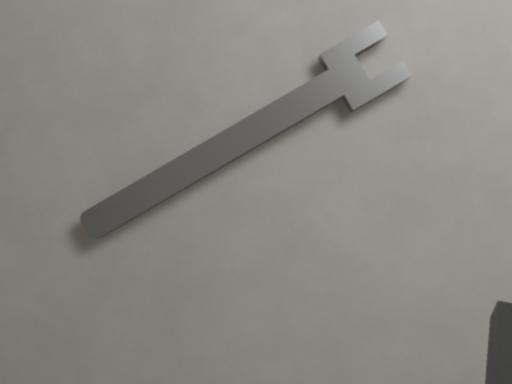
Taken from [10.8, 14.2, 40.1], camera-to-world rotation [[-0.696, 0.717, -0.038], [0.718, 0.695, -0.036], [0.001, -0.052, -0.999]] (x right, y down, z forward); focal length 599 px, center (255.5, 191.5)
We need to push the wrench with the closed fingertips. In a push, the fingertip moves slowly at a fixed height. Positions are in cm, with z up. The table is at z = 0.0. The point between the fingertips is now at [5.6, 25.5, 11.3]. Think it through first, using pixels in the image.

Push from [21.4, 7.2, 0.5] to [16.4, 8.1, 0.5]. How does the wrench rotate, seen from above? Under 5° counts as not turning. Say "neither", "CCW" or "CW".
Center of mass: [255, 130]
Path: [67, 265] to [131, 219]
The line of the push goes through the center of mass.
That leaves almost no lever to turn it.
Answer: neither
